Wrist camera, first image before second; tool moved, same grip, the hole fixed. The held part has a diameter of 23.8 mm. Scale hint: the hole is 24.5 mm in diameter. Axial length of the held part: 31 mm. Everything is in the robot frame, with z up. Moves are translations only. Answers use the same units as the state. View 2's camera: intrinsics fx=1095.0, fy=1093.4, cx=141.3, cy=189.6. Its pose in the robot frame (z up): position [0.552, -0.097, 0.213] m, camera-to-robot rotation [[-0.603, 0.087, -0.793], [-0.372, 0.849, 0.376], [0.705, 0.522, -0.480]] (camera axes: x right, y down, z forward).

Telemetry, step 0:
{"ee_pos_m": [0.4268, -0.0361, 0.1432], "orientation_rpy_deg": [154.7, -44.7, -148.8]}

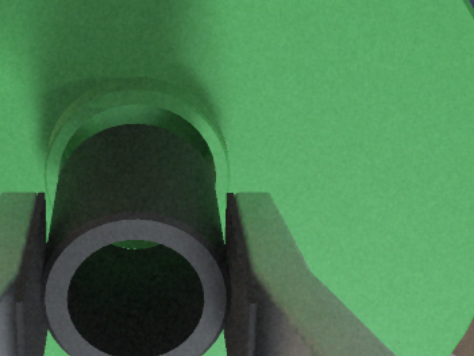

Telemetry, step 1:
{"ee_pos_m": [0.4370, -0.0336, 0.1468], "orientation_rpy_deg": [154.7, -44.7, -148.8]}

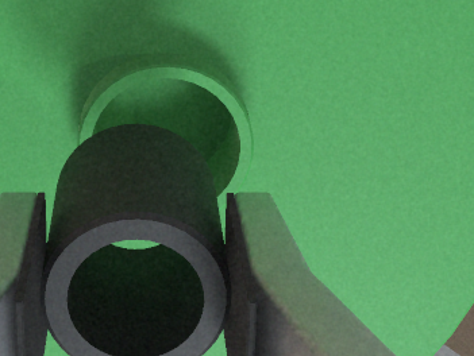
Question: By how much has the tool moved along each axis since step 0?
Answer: [0.0102, 0.0025, 0.0036]
